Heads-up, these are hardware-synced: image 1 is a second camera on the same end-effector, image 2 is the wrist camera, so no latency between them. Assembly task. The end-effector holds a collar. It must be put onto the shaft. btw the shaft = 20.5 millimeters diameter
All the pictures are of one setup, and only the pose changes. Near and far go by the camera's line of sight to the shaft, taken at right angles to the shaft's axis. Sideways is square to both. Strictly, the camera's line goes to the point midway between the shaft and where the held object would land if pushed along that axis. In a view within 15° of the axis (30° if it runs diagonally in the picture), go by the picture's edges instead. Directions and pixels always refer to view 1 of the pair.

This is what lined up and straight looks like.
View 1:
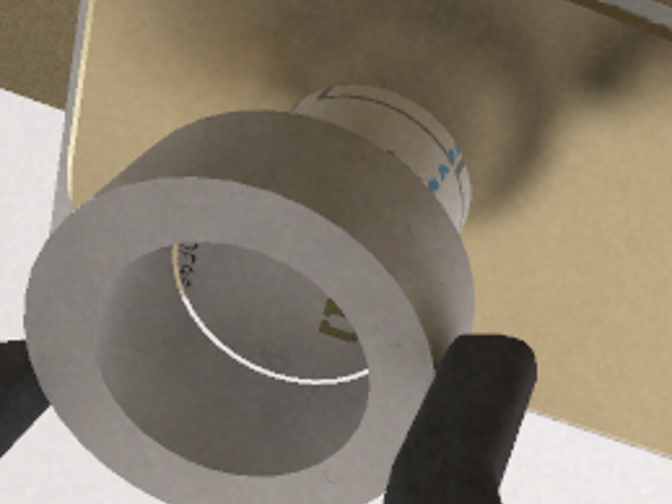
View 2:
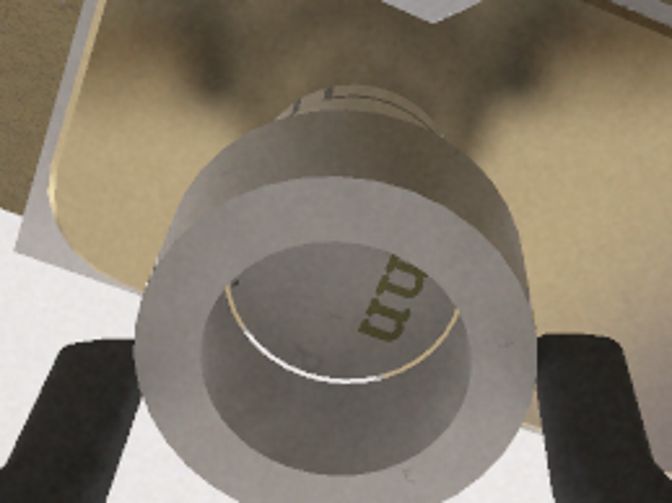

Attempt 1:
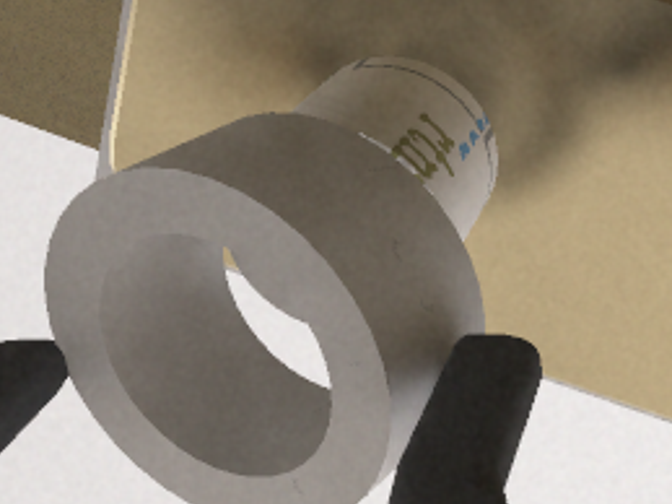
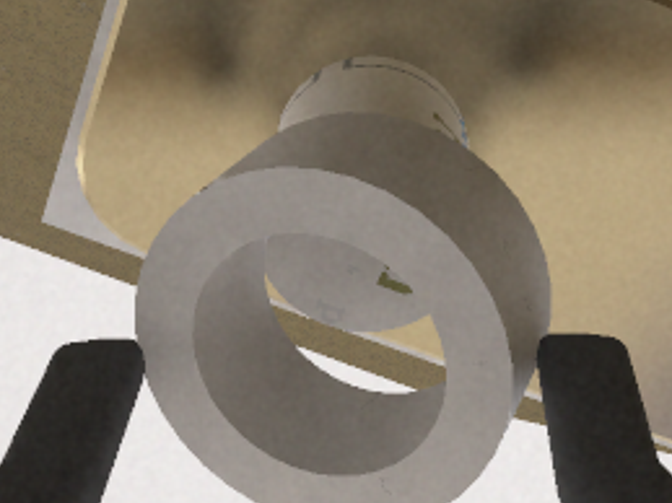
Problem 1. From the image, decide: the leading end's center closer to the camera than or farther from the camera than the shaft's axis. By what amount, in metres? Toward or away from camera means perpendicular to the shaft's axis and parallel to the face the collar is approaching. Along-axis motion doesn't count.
farther, 0.0008 m
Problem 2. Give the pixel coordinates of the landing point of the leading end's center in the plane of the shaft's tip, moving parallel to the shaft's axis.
(351, 253)

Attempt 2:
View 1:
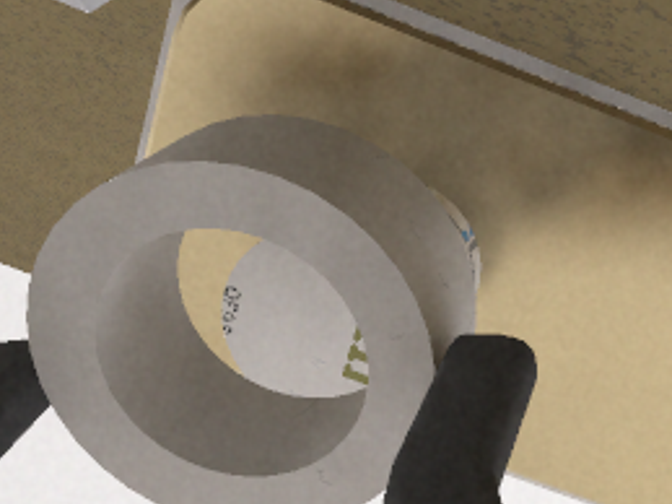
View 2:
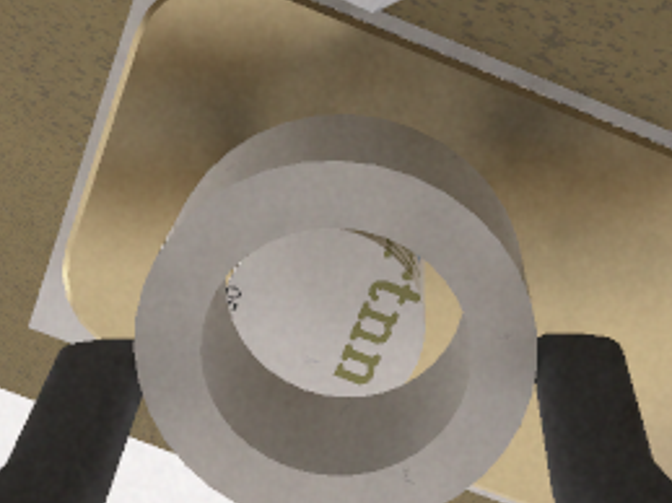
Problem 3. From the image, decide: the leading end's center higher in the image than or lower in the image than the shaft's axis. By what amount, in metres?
higher, 0.0081 m
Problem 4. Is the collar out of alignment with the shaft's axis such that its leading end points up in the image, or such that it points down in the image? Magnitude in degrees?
up, 2.9 degrees
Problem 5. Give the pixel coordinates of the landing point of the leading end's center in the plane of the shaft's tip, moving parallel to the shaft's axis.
(346, 248)

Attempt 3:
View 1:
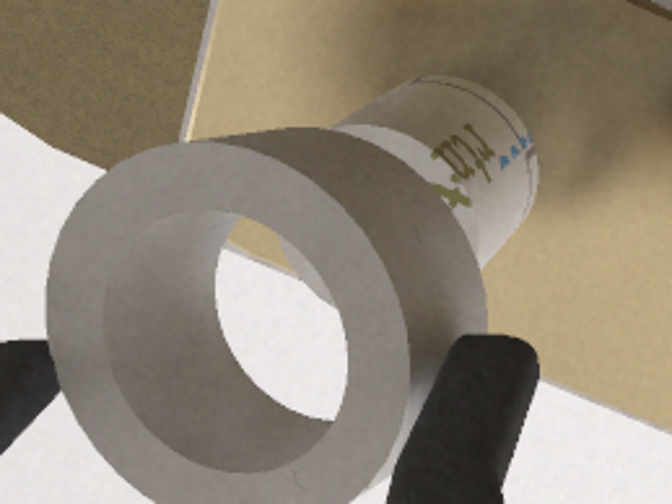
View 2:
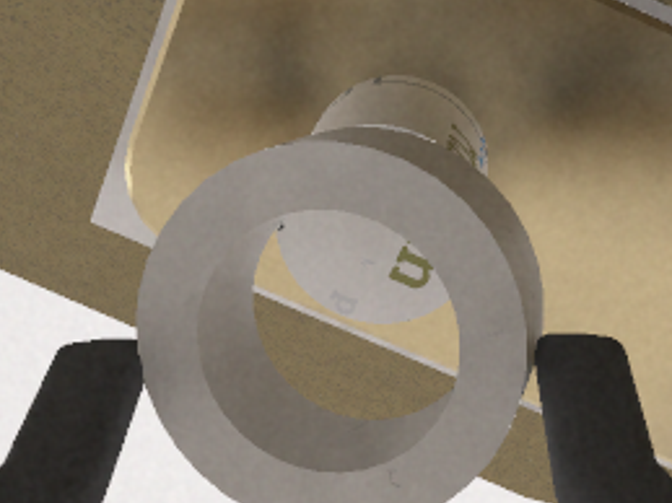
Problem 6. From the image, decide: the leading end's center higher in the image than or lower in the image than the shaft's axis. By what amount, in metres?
lower, 0.0025 m
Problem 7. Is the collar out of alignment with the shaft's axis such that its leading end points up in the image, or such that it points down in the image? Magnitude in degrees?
down, 9.4 degrees
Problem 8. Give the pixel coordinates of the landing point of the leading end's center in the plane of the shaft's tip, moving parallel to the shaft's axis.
(383, 252)

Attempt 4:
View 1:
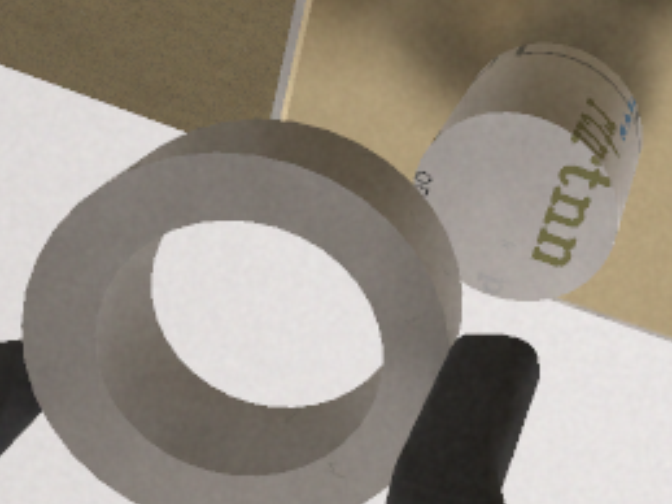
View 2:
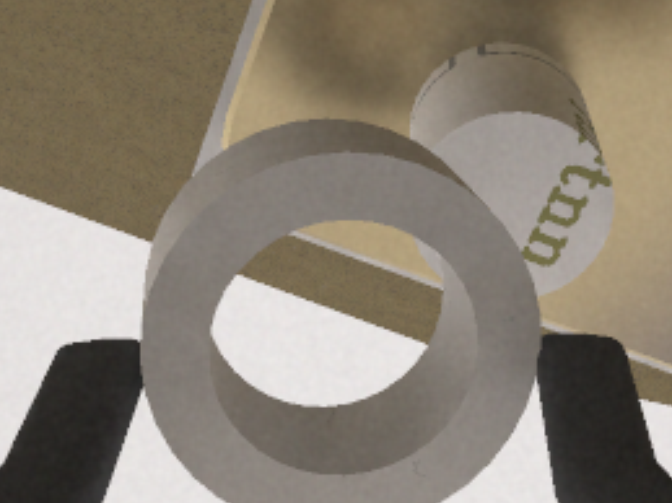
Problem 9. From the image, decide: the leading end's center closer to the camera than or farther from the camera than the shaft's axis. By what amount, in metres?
farther, 0.0104 m
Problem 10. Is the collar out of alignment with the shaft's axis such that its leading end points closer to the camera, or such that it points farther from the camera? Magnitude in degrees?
farther, 13.6 degrees
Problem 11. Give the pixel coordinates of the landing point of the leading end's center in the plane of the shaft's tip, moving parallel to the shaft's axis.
(341, 214)
